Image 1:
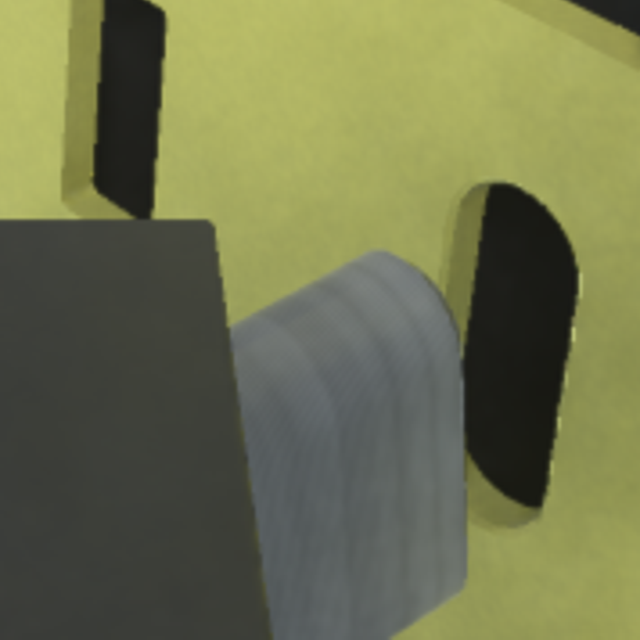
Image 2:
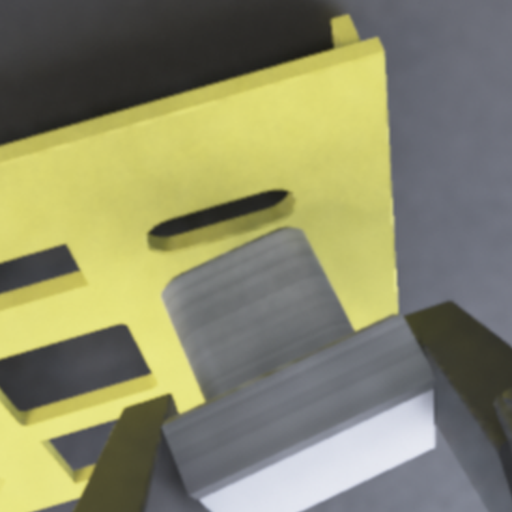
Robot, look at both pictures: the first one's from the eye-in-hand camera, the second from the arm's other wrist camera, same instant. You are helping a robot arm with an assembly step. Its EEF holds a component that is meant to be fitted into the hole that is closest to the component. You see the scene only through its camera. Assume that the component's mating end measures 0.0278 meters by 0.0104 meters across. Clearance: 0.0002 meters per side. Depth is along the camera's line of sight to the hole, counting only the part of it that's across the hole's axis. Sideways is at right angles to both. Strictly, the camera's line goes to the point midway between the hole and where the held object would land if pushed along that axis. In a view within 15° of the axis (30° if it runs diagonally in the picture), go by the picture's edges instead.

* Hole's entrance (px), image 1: (495, 360)
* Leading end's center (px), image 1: (424, 418)
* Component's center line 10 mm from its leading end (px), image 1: (308, 487)
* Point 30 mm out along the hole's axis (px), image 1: (187, 549)
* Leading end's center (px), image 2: (230, 260)
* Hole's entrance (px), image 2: (221, 222)
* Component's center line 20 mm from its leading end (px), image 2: (276, 358)
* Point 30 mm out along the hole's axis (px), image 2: (263, 365)
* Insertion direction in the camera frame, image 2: [-0.25, -0.78, 0.57]
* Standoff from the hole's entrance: 9.1 mm
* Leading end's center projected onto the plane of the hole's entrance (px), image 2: (218, 219)
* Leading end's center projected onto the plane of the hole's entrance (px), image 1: (510, 365)
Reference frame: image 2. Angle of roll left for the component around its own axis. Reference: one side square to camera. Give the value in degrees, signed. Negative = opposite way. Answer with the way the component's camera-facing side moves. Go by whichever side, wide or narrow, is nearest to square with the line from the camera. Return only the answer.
-0.2
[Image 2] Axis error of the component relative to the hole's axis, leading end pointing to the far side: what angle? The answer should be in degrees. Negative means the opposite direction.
-6.8
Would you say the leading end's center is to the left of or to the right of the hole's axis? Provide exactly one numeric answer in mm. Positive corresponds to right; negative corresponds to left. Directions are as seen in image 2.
-0.4
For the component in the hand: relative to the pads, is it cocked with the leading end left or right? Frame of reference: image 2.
Left
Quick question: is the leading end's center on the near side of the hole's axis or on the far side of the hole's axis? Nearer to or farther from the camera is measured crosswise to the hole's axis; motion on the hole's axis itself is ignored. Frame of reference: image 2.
Near side
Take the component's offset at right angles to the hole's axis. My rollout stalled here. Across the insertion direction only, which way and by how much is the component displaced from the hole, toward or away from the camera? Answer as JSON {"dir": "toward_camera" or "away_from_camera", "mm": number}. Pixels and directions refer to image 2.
{"dir": "toward_camera", "mm": 1.3}
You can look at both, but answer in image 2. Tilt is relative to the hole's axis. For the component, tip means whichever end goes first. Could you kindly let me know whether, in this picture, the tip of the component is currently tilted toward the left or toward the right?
The tip is tilted toward the left.
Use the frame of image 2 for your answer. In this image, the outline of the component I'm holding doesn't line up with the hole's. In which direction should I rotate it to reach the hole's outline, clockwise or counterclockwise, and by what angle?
Clockwise, 3.5°.
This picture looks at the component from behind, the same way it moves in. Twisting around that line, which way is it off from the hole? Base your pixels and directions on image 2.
Counterclockwise.
